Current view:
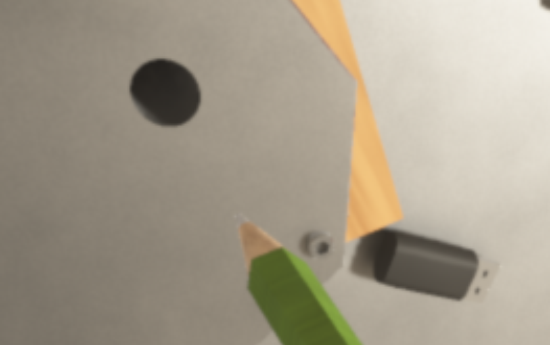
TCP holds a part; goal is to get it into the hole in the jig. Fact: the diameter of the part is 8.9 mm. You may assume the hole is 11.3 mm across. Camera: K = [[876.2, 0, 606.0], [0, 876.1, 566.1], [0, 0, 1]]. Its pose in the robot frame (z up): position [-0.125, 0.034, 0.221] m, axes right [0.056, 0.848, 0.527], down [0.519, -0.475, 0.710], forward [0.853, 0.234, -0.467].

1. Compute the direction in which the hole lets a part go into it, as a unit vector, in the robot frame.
[0.00, 0.00, -1.00]
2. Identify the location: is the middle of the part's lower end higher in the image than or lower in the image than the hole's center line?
Higher
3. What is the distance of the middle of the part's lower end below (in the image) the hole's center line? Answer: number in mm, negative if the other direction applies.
-0.8
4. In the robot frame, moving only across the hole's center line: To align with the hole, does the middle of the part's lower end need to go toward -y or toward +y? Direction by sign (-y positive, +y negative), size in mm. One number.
-0.8
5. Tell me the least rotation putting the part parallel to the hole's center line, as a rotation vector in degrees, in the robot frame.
[0, 0, 0]
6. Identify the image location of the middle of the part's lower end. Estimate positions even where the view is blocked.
(238, 216)
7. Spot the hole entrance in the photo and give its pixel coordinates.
(166, 93)
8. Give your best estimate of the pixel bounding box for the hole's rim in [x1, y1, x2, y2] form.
[130, 58, 200, 126]
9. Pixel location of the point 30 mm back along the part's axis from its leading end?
(314, 332)
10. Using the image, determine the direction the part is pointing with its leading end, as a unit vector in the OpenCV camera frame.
[-0.53, -0.70, 0.47]
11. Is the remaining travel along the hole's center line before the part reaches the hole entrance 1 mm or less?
No
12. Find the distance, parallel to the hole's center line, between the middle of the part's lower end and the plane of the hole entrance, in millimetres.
41.2 mm
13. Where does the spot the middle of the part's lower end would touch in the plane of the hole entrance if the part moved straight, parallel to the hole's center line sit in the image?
(159, 90)
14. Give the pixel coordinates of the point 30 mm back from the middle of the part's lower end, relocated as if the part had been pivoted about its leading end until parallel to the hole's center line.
(313, 334)
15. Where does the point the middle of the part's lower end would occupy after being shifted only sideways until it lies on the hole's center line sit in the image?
(246, 219)
